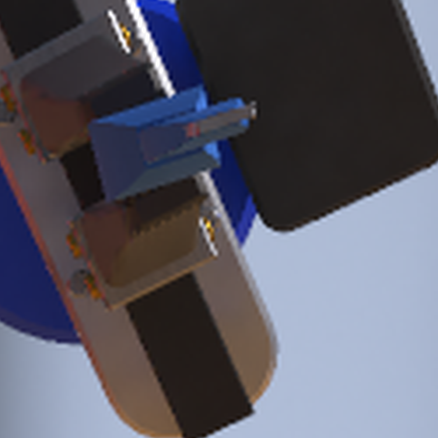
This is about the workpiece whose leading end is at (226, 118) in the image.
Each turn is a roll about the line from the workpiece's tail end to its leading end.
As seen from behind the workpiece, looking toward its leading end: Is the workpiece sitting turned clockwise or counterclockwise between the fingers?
Counterclockwise

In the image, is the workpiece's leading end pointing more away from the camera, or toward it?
Toward
